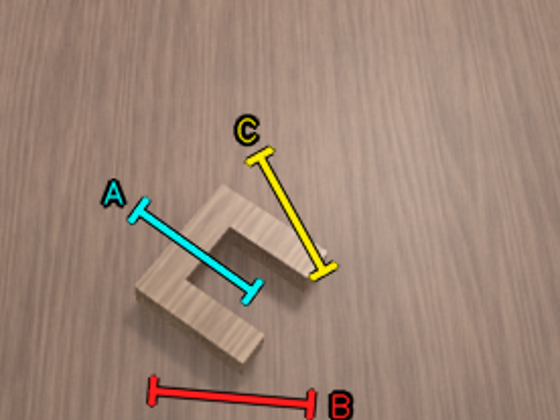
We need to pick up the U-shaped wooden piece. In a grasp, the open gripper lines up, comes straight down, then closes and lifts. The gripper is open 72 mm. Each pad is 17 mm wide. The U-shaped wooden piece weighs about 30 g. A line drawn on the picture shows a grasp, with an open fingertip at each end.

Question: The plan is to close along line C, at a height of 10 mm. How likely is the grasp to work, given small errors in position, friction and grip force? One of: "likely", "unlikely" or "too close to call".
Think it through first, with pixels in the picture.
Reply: Open fingertips: [259, 156] and [323, 271]
Way in: a finger hits the U-shaped wooden piece at [311, 274].
Answer: unlikely
